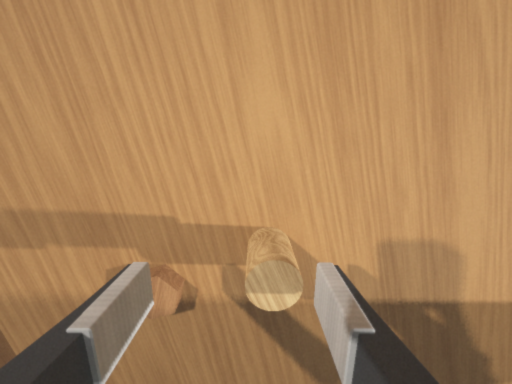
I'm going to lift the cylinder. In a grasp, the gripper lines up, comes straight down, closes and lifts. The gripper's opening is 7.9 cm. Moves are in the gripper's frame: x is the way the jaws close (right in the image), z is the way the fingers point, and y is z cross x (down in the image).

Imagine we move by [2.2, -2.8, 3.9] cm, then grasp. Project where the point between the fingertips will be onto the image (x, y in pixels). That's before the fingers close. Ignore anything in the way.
[273, 204]

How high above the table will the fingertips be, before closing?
1.2 cm

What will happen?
The fingers miss it, and close on air.

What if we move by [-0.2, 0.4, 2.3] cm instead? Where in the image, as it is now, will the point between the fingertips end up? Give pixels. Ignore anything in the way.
[233, 265]

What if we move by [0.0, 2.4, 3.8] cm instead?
[239, 279]

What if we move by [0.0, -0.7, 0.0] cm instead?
[233, 271]

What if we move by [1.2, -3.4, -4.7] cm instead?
[262, 285]

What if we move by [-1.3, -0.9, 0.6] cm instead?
[208, 260]

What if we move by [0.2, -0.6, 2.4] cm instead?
[241, 248]

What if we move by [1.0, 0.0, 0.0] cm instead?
[254, 284]
